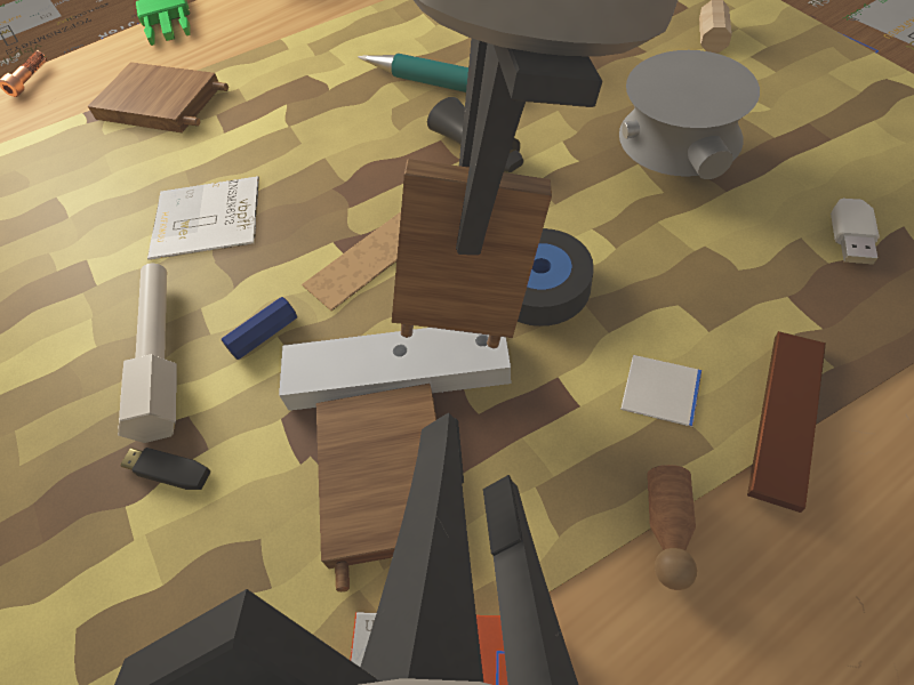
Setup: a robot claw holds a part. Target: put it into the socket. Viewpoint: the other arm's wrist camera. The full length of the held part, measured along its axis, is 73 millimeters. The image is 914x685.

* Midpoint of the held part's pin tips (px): (449, 339)
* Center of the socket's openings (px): (441, 345)
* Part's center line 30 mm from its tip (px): (460, 281)
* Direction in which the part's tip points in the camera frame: [-0.13, 0.70, 0.70]
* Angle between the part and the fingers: 0°
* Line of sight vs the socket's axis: 35°
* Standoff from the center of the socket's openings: 10 mm
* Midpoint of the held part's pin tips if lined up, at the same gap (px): (438, 331)
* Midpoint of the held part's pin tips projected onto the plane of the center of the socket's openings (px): (452, 354)
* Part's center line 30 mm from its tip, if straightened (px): (441, 291)

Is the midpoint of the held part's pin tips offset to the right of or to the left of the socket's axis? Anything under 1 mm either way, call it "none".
Right

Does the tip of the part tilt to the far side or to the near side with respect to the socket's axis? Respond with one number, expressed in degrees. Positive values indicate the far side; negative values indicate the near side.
-8

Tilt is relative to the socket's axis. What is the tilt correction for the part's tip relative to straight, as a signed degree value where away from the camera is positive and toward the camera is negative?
+8°

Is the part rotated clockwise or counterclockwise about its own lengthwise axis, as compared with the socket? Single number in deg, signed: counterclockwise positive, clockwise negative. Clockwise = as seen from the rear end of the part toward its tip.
-8

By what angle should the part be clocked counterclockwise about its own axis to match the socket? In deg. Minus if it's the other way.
8

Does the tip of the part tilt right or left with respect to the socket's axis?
Left

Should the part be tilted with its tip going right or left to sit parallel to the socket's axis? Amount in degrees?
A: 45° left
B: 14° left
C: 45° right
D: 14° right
D

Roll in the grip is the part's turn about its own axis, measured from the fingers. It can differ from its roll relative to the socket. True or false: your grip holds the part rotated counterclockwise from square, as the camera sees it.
False

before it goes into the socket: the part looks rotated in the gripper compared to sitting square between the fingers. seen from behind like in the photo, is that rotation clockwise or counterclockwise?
clockwise

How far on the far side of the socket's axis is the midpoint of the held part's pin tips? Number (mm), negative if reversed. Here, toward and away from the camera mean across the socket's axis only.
-5

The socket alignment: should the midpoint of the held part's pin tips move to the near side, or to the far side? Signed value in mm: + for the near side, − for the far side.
-5
